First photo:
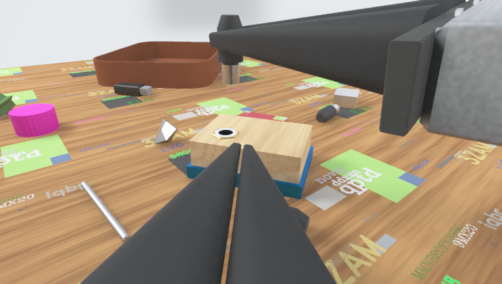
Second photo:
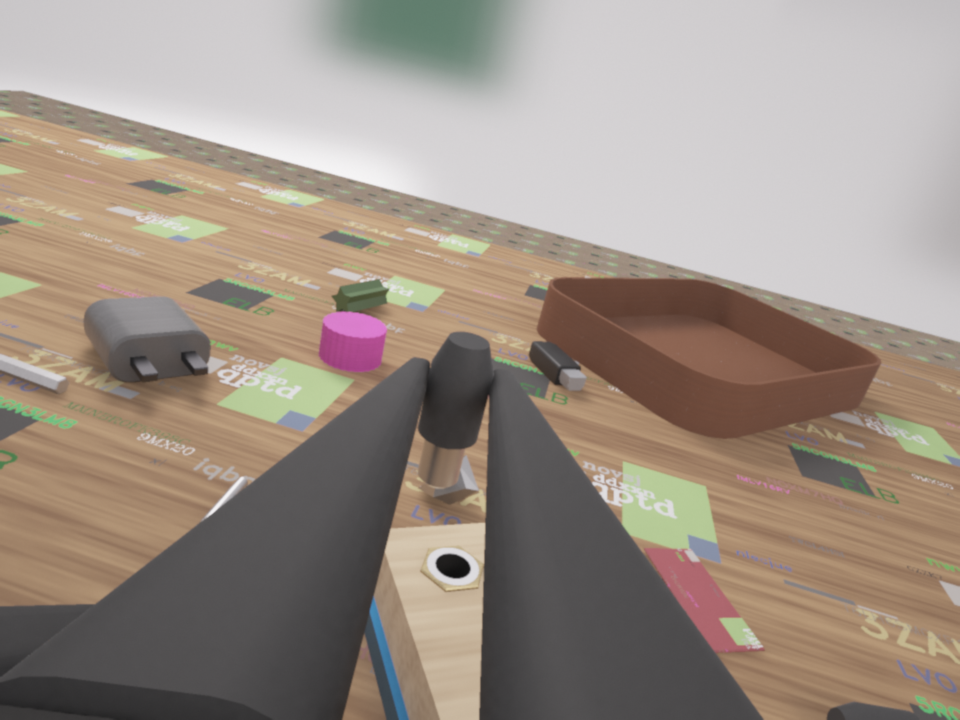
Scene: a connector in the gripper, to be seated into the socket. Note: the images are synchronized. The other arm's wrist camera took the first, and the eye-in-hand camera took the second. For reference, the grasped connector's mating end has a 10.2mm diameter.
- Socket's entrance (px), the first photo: (225, 132)
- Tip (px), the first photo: (230, 84)
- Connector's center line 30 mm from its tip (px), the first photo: (230, 31)
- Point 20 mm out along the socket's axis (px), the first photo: (224, 105)
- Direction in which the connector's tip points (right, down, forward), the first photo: [-0.02, 0.90, 0.44]
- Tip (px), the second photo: (436, 479)
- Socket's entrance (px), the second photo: (453, 565)
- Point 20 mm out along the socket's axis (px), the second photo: (467, 511)
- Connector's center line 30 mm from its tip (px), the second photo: (461, 373)
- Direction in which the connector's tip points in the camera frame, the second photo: [-0.22, 0.89, 0.40]
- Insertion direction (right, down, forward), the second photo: [-0.22, 0.89, 0.39]
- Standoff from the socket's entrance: 40.0 mm
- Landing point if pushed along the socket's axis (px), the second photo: (408, 600)
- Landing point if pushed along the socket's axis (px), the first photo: (232, 144)
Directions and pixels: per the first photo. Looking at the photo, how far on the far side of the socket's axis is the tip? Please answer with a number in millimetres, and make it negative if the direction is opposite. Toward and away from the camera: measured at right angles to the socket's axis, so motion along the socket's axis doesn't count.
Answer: -20.0
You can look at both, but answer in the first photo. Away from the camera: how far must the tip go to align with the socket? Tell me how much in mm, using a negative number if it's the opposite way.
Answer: +20.0
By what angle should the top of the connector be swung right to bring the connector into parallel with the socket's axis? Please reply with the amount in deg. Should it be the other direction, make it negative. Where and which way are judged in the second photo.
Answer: 0
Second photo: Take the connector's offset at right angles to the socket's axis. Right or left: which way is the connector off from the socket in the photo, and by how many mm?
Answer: Left, 9.9 mm
